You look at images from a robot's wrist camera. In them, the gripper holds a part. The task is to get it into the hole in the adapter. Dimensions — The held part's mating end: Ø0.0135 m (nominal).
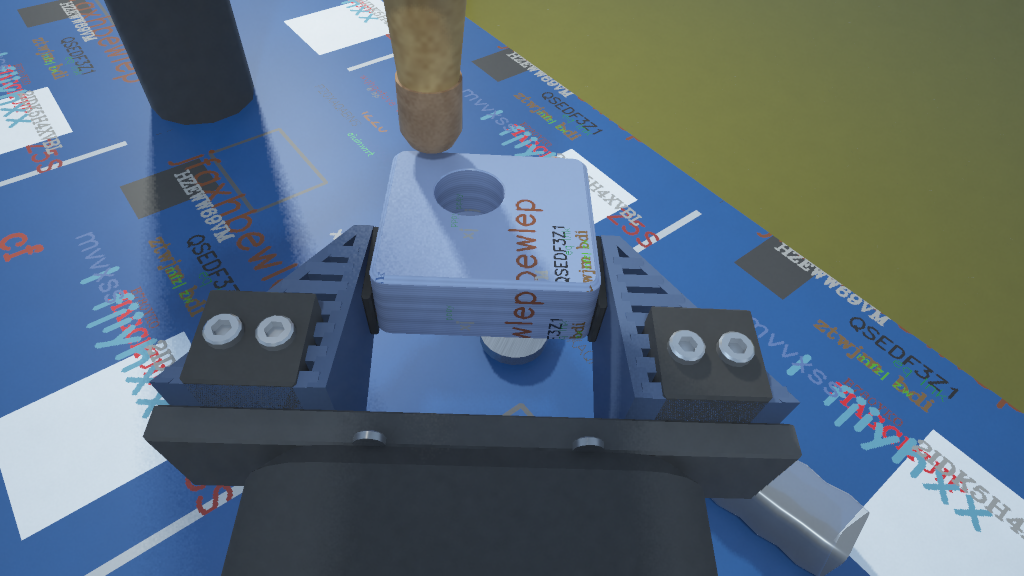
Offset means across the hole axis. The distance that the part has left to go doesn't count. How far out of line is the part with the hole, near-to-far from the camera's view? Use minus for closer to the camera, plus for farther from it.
+14 mm
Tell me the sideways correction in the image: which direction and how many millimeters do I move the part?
Right, 8 mm
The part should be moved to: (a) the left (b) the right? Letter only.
b
